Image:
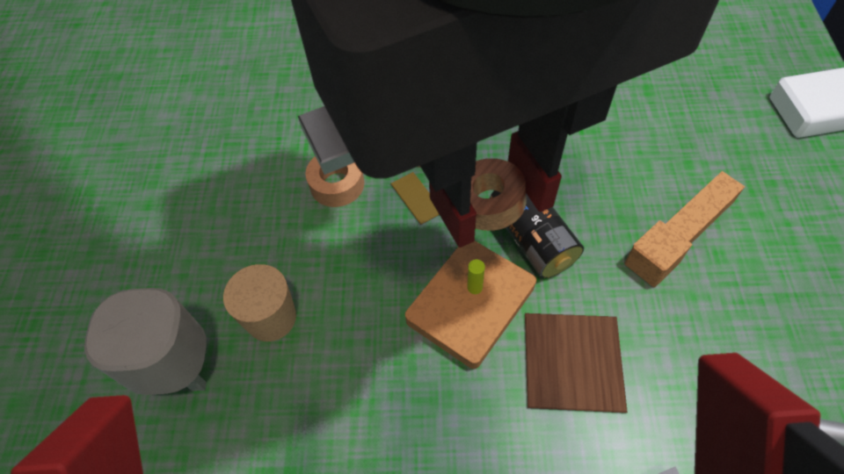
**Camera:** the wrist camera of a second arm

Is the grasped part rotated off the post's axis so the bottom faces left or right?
right
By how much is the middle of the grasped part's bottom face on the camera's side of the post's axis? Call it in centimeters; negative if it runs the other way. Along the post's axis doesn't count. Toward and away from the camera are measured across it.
-0.2
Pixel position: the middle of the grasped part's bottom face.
(490, 202)
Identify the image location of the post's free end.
(476, 266)
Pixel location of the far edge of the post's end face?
(477, 259)
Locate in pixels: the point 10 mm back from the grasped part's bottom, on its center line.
(488, 186)
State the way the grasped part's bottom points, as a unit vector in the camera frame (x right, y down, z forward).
[0.17, 0.56, 0.81]
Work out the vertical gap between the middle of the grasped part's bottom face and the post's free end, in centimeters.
5.0 cm
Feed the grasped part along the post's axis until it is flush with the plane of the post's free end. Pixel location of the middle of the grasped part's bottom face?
(484, 263)
